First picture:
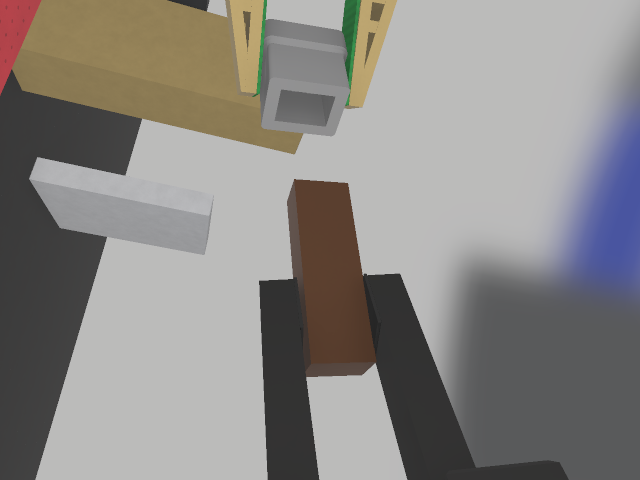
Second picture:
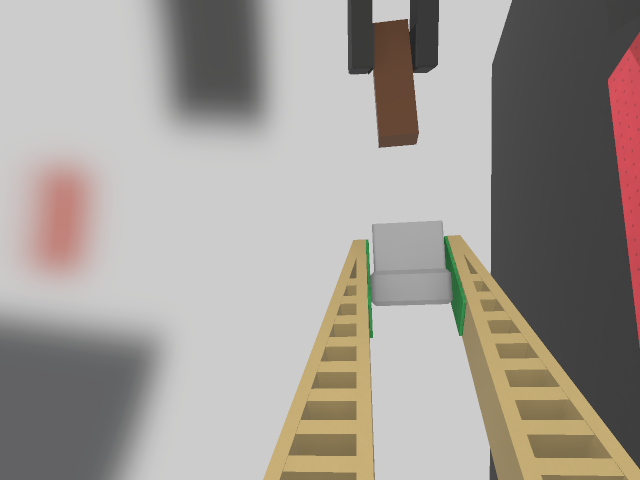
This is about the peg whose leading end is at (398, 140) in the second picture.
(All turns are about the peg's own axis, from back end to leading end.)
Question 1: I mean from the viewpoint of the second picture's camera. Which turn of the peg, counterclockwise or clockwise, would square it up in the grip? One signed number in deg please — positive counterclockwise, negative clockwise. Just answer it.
-9
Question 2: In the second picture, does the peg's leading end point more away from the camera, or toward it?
toward
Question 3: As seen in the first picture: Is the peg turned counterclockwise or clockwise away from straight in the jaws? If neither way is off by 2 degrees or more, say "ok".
clockwise
